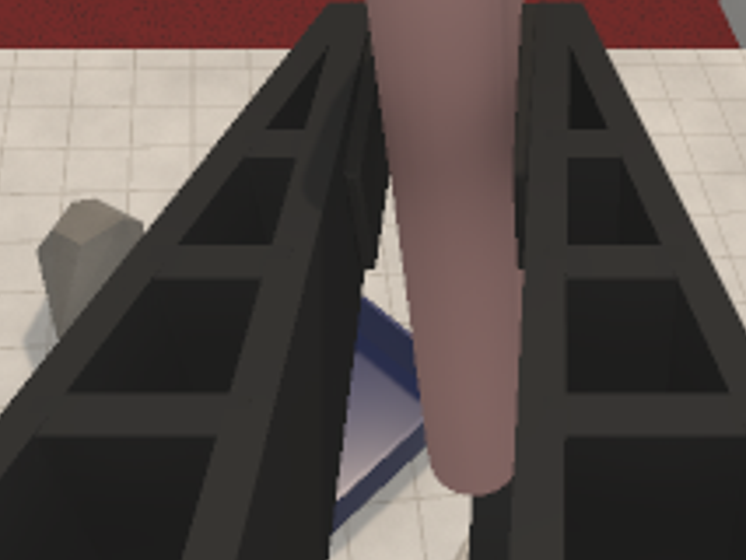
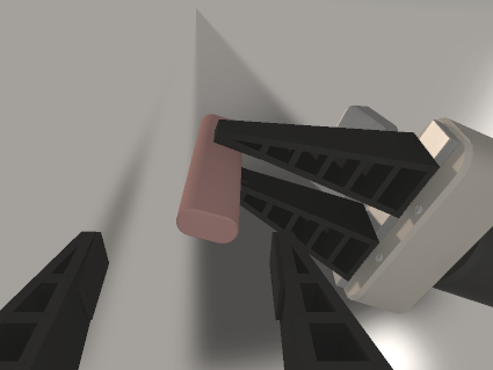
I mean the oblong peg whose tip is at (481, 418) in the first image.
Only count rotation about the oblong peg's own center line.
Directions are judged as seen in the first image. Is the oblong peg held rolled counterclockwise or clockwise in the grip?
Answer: Clockwise

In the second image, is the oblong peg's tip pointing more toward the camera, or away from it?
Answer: Toward

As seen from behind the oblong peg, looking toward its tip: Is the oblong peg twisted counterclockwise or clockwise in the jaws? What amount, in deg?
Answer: 5.5 degrees clockwise
